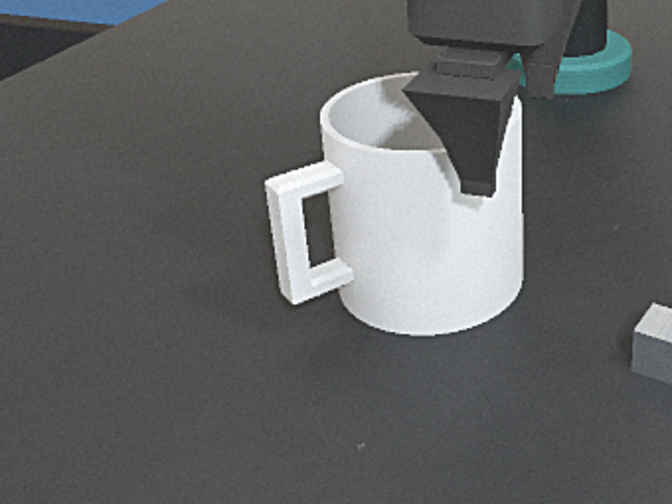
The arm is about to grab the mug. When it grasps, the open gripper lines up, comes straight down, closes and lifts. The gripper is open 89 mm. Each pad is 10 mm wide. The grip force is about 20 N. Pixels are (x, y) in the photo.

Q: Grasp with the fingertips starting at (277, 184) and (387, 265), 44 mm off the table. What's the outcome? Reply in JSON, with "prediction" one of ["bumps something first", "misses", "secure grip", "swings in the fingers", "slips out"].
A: {"prediction": "secure grip"}
